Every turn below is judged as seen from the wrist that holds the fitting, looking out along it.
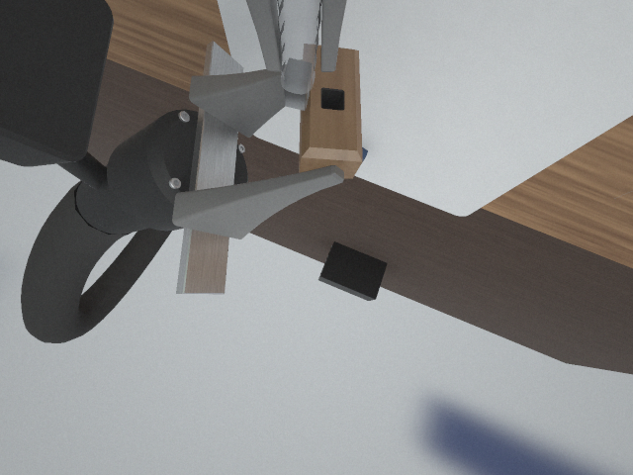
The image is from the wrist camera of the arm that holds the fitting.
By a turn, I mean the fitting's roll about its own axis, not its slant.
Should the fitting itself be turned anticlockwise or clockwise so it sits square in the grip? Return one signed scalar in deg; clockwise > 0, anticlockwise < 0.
-10

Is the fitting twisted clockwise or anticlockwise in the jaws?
clockwise
